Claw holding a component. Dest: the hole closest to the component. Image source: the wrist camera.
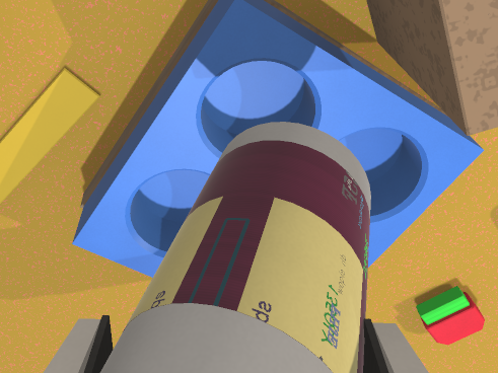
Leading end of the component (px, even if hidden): (291, 185)
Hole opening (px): (259, 116)
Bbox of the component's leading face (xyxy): [226, 124, 363, 240]
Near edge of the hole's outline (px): (244, 65)
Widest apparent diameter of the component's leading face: 141 px
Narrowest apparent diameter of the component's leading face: 110 px
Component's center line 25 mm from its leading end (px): (274, 245)
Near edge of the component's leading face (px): (277, 124)
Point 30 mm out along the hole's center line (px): (270, 158)
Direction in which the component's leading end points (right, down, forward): [0.31, -0.39, 0.87]

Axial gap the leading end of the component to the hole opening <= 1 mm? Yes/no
No
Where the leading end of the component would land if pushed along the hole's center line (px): (265, 99)

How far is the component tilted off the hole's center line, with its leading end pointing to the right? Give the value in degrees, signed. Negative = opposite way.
20

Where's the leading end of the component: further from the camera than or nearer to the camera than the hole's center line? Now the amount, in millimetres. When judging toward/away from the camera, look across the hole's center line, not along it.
6.7 mm nearer

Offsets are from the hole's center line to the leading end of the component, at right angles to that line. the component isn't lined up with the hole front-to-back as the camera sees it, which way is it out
forward, toward the camera
